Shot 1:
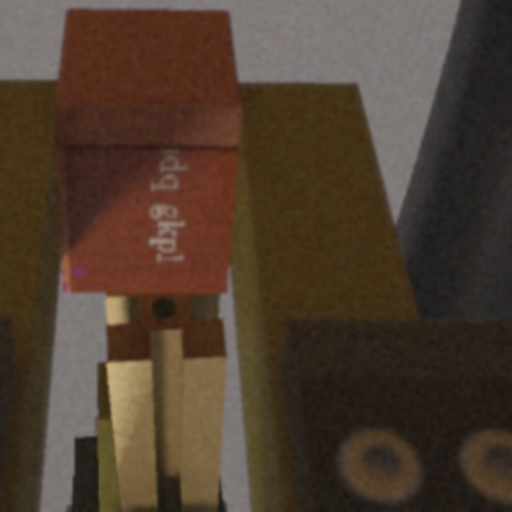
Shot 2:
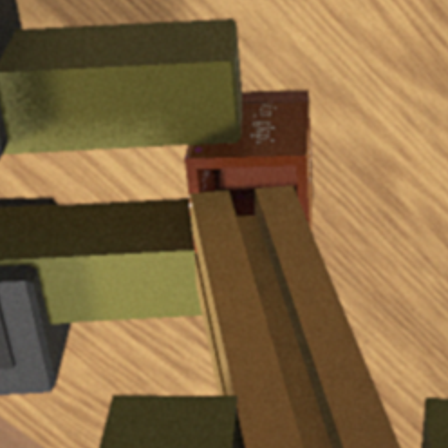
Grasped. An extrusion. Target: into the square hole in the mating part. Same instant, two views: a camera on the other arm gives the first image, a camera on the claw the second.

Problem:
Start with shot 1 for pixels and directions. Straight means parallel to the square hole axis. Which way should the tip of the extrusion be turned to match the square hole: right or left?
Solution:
Right

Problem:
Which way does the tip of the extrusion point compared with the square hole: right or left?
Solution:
Left

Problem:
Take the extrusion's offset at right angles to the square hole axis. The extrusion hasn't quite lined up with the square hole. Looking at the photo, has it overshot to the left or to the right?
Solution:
It has overshot to the right.

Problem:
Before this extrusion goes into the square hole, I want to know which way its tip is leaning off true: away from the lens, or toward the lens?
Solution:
Toward the lens

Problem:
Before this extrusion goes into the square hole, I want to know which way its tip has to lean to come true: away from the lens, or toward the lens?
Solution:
Away from the lens
